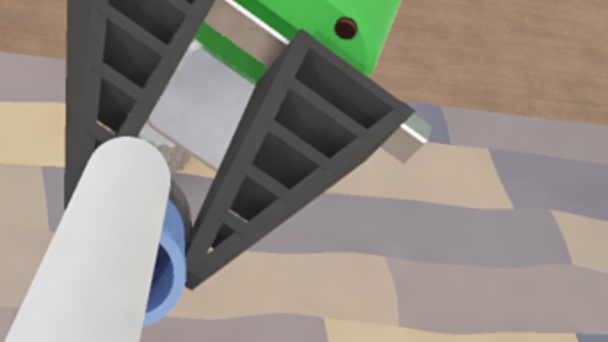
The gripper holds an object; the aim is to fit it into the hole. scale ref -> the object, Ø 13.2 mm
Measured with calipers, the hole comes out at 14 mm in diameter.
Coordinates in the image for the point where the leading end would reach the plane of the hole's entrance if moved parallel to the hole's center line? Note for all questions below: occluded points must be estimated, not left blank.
(128, 178)
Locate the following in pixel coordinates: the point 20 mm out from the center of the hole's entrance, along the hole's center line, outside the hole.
(126, 309)
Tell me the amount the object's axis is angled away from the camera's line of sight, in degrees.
15
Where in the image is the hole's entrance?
(130, 274)
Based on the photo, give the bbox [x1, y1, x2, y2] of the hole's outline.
[87, 231, 174, 315]
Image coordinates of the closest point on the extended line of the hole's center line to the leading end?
(130, 275)
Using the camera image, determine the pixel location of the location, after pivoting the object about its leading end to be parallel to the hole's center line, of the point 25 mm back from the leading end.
(122, 212)
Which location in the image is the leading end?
(128, 179)
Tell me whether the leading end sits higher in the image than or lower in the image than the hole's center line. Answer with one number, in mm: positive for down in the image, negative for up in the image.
-15.4
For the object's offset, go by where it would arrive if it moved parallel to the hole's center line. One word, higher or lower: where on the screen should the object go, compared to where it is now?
lower
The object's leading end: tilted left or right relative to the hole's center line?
Right
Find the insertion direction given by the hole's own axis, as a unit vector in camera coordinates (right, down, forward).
[-0.06, -0.36, 0.93]
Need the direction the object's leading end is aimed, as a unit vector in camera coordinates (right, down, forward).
[0.00, -0.42, 0.91]
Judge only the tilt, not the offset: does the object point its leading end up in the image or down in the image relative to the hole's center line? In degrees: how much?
4 degrees up
